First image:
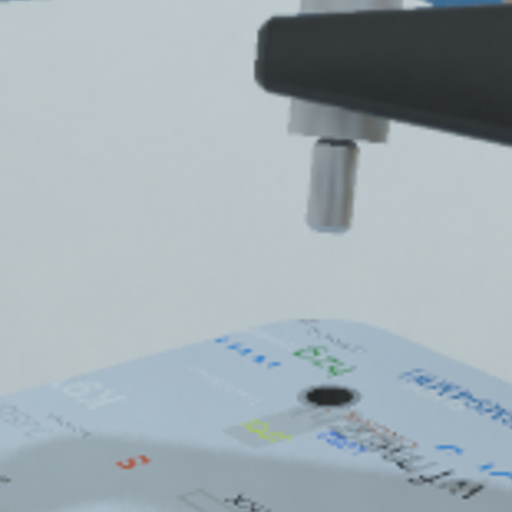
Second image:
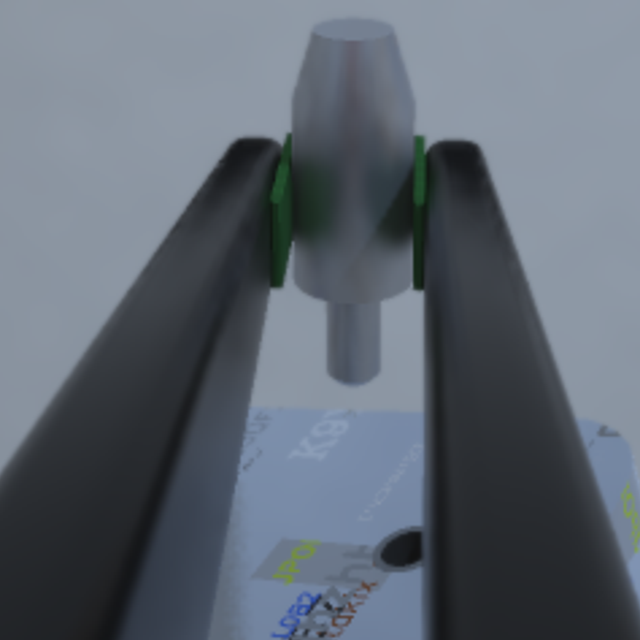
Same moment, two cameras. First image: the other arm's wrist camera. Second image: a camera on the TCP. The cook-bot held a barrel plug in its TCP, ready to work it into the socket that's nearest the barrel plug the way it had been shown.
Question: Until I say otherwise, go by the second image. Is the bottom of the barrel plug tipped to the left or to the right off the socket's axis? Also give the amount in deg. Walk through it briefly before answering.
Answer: Bottom at (353, 377)
30 mm back along its center line: (353, 95)
If it were straight, that would be at (267, 107)
The difference has a component of 85.3 px to the right
At about 10.44 px/mm, that's 85.3 / 10.44 = 8.2 mm
Its tail end leans asin(8.2 / 30) = 16° that way, so its bottom points to the left
Final answer: left, 16 degrees
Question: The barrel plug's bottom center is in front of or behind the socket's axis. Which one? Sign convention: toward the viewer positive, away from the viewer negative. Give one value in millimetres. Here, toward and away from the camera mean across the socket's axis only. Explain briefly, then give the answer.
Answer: The second image: bottom at (353, 377), socket at (408, 548)
The first image: bottom at (327, 232), socket at (329, 396)
Let g be the gap along the axis, d the offset away from the second image's camera, and s the offset to the right in the second image
s ≈ 0.0 mm
In the second image it looks 17.7 mm out along the axis: 0.84 g + 0.55 d = 17.7
In the first image it looks -0.2 mm across the axis (right is positive): -0.97 d + 0.24 s = -0.2
Solving: g = 20.9 mm, d = 0.2 mm
Final answer: -0.2
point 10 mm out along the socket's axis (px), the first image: (329, 319)
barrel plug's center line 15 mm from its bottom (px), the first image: (340, 104)
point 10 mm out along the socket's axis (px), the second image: (382, 469)
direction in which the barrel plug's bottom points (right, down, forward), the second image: [-0.01, 0.95, 0.31]
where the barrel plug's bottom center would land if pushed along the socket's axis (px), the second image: (408, 548)
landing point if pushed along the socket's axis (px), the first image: (328, 396)
